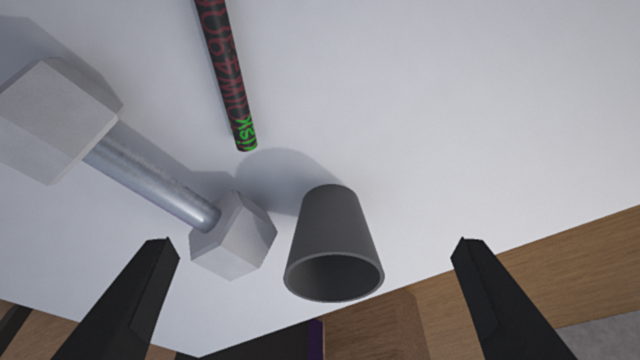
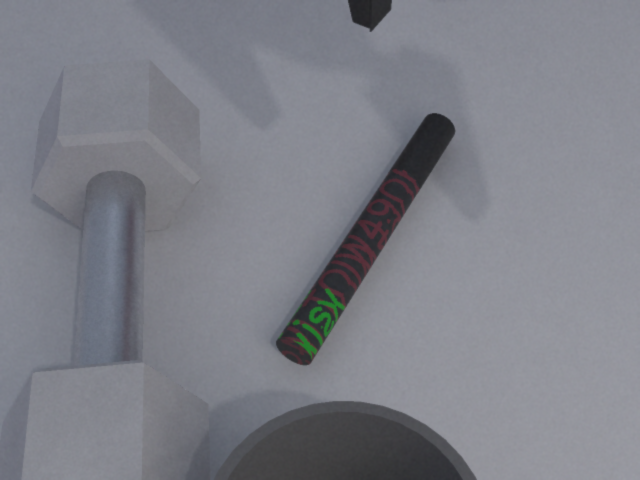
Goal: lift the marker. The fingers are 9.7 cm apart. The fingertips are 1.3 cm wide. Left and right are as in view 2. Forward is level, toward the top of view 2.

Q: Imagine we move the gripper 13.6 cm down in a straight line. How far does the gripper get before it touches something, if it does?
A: About 11.9 cm
